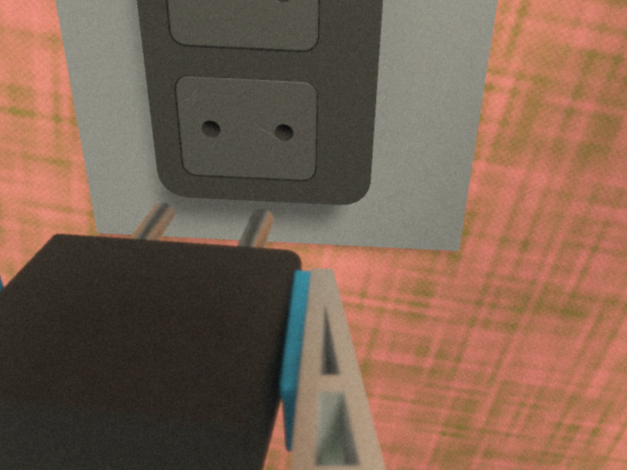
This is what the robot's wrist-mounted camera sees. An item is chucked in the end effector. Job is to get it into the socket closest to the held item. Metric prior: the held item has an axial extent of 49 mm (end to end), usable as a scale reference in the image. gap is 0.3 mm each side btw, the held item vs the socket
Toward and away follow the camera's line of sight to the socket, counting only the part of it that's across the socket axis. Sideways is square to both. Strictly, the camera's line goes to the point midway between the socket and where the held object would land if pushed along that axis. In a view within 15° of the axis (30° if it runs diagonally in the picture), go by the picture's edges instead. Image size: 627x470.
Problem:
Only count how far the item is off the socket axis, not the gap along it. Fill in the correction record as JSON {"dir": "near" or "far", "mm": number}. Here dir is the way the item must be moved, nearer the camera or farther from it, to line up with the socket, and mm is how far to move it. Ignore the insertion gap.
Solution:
{"dir": "far", "mm": 5.4}

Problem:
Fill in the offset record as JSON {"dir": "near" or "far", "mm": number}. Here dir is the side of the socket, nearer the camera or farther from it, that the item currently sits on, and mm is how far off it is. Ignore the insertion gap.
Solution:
{"dir": "near", "mm": 5.4}

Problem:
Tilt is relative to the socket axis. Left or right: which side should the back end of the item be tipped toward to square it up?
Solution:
Right

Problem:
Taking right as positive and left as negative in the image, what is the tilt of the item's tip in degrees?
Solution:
4.7°

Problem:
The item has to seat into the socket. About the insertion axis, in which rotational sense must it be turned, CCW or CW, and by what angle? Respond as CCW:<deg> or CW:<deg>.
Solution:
CW:2.5

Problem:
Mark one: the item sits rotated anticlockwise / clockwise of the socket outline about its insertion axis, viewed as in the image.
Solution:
anticlockwise
